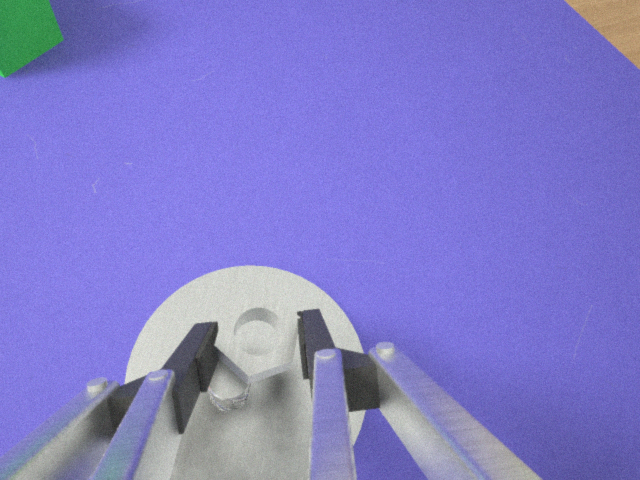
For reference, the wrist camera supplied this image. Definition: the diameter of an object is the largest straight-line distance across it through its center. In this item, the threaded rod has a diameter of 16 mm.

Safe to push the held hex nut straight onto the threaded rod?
Not yet. Shift the held hex nut 8.6 mm left and 11.5 mm down in the image. Then push it straight on.
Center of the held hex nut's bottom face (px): (256, 342)
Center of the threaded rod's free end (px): (229, 376)
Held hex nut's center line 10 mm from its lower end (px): (258, 334)
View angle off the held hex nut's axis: 16°
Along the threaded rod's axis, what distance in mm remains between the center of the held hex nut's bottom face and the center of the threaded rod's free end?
Can't tell exactly when looking along the axis: roughly 0 to 8 mm. A look from the side would help.
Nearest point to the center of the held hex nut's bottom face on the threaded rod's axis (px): (229, 374)
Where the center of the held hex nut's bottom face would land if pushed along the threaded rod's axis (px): (256, 344)
